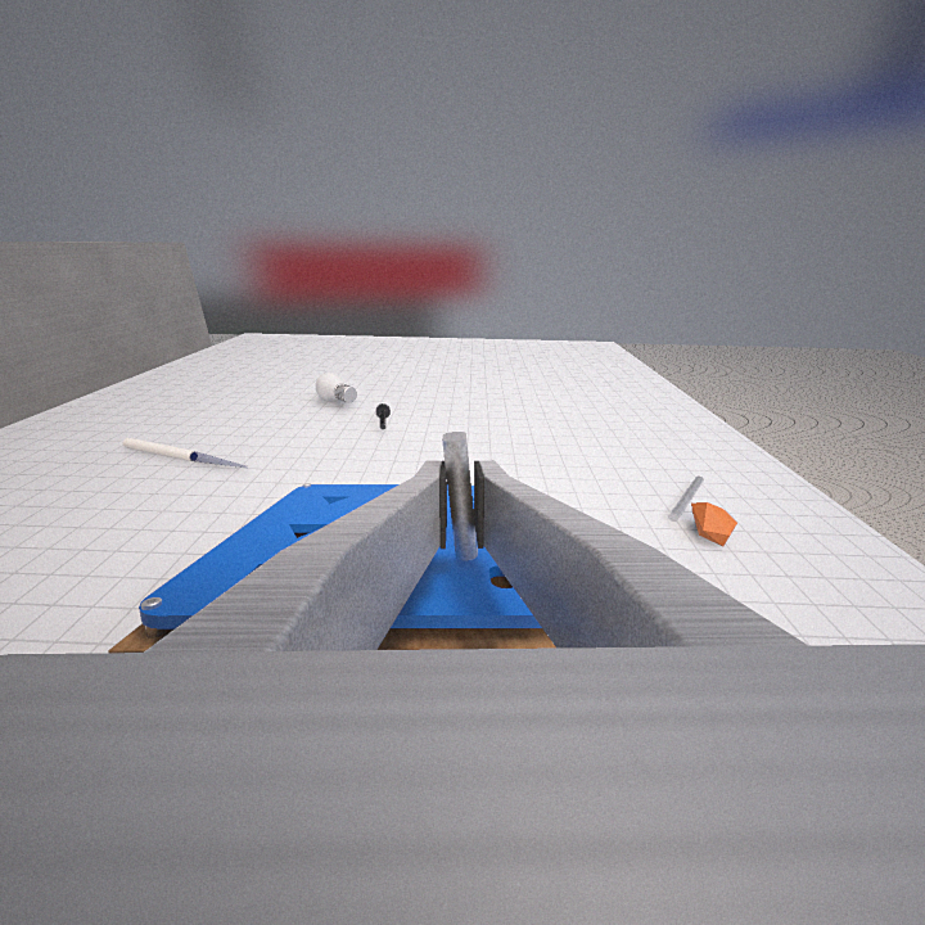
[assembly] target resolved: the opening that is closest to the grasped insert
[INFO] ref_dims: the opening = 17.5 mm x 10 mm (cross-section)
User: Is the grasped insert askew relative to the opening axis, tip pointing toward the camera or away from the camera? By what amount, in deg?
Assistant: 4° away
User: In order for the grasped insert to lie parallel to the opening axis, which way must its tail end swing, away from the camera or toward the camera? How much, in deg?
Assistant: 4° away
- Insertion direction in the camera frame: [-0.01, 0.98, 0.21]
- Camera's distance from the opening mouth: 15.5 cm
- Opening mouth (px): (503, 576)
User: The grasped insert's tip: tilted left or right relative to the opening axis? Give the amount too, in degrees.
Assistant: 6° right
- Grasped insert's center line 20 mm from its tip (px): (461, 500)
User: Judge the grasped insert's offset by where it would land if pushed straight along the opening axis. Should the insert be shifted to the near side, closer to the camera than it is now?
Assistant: Yes
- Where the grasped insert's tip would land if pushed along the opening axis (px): (466, 567)
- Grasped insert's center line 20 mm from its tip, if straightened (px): (467, 499)
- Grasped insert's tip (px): (466, 550)
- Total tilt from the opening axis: 7°
